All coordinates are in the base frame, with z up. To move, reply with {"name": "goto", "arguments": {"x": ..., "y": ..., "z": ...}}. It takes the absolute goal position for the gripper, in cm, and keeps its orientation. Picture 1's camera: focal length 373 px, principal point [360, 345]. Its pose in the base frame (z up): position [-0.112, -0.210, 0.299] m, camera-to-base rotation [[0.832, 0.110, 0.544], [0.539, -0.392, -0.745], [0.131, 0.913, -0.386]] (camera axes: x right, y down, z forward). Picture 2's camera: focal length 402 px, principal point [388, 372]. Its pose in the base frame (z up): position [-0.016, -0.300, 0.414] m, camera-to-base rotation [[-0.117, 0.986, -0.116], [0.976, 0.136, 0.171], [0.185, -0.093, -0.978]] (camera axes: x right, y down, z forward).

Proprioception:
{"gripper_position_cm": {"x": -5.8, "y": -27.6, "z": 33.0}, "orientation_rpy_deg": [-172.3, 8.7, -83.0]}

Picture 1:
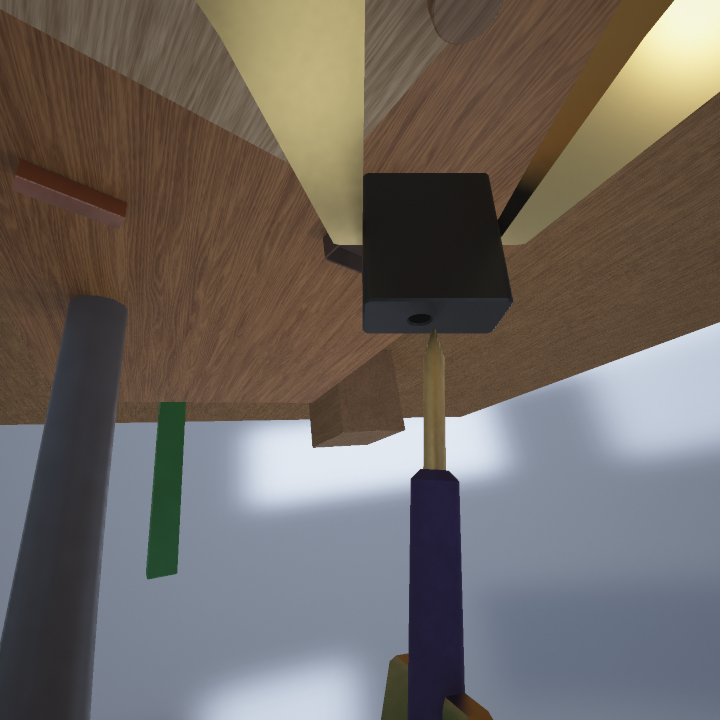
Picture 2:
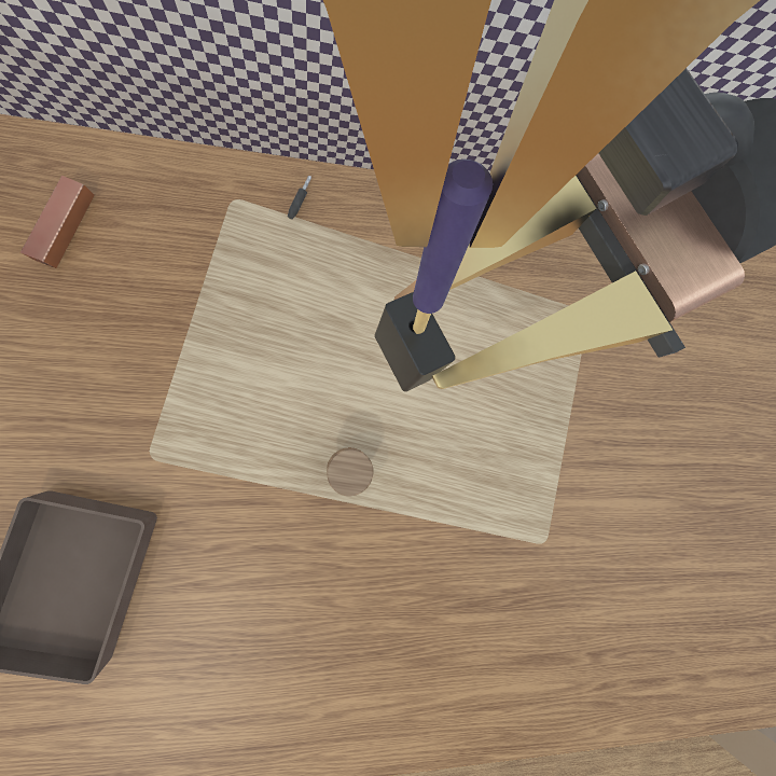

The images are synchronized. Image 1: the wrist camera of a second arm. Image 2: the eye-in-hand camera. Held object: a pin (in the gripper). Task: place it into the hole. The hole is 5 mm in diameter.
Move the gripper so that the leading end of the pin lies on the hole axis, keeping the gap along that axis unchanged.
{"name": "goto", "arguments": {"x": -6.2, "y": -27.7, "z": 33.0}}
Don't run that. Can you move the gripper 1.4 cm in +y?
{"name": "goto", "arguments": {"x": -5.8, "y": -26.2, "z": 33.0}}
